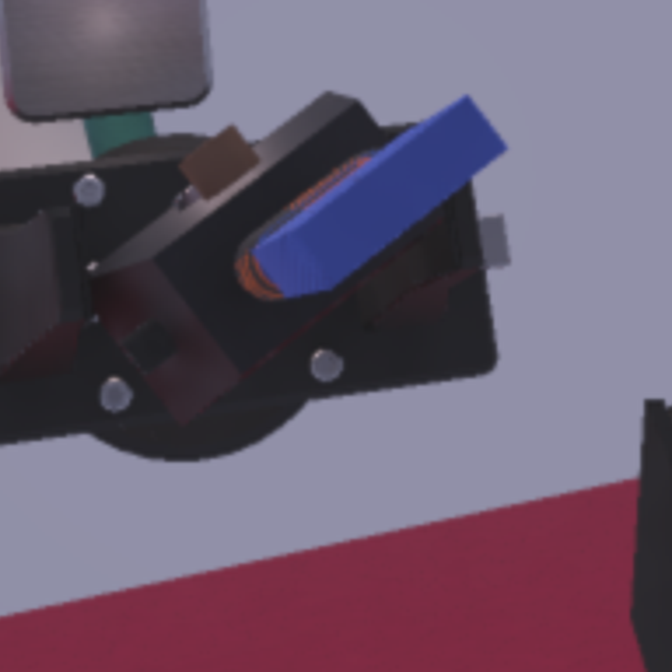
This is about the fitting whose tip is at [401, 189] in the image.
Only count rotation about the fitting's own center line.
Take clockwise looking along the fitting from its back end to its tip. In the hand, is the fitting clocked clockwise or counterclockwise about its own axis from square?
Clockwise

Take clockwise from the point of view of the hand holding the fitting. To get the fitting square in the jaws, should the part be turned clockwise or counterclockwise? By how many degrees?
Counterclockwise, 30°

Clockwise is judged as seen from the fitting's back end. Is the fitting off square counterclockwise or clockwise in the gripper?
Clockwise
